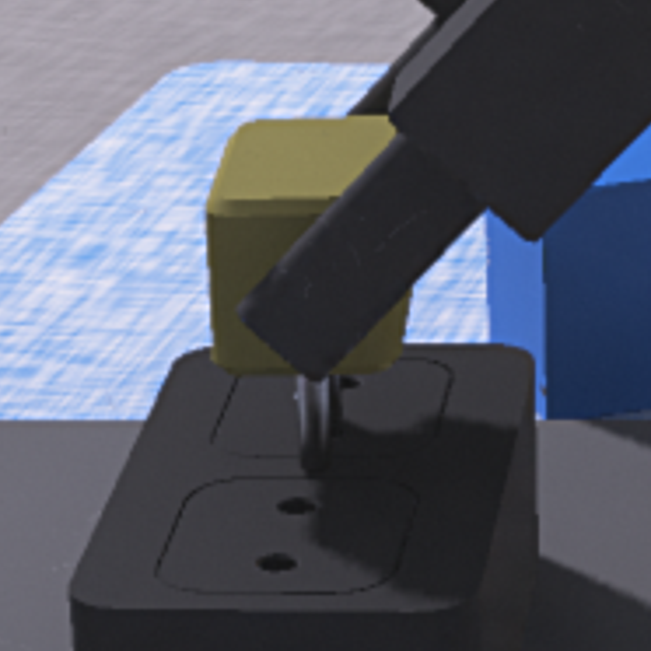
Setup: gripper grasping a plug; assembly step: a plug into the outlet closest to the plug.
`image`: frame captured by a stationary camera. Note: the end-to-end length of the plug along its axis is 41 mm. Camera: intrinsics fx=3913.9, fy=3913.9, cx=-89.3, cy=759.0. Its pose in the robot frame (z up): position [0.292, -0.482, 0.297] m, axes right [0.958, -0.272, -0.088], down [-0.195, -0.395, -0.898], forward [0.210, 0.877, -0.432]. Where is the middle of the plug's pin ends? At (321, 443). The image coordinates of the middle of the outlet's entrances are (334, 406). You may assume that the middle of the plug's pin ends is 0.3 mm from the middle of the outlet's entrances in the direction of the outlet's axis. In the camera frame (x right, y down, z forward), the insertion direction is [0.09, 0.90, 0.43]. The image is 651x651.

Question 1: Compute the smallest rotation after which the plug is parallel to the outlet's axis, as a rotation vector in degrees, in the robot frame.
[1, 0, 0]

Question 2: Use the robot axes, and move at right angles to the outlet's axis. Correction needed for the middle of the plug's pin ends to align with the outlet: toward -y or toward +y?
+y

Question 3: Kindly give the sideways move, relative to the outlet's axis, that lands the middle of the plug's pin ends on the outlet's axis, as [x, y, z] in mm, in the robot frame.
[7.0, 13.3, 0.0]

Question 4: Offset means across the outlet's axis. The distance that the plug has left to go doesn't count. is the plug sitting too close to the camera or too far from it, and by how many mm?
too close to the camera, 15.0 mm

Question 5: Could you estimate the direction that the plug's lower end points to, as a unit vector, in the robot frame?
[-0.01, -0.01, -1.00]

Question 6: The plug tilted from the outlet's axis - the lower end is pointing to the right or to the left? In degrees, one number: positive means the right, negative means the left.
0
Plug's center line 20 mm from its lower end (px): (315, 305)
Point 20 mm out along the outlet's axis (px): (328, 271)
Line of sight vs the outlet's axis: 69 deg
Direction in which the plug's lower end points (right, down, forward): [0.08, 0.90, 0.42]
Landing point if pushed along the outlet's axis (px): (321, 445)
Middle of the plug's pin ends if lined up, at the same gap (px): (333, 404)
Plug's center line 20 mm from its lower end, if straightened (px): (315, 306)
